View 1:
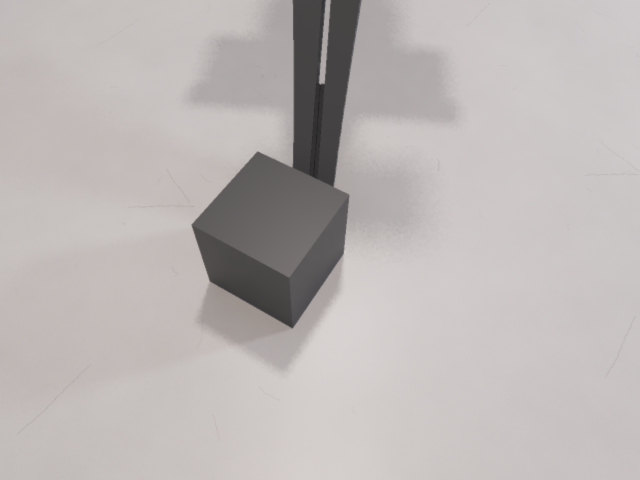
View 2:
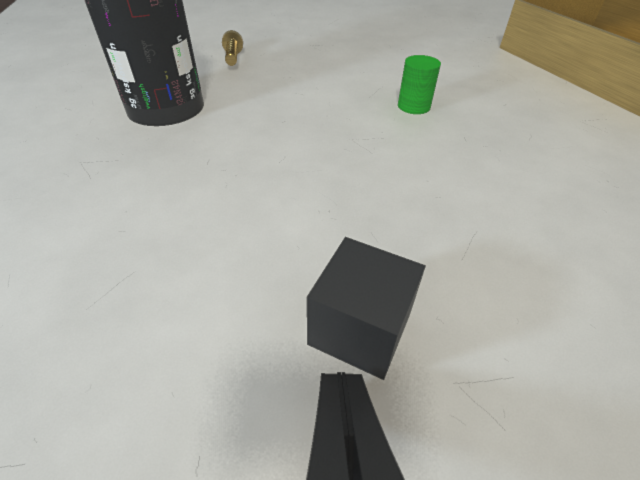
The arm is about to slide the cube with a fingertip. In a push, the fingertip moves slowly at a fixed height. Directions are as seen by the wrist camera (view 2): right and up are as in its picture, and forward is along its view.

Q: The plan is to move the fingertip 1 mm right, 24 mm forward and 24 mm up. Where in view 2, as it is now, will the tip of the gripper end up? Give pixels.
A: (339, 322)

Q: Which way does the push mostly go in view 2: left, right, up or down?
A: up

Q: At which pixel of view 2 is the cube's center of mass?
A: (364, 306)

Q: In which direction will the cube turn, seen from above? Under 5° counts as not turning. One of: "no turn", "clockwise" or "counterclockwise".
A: clockwise
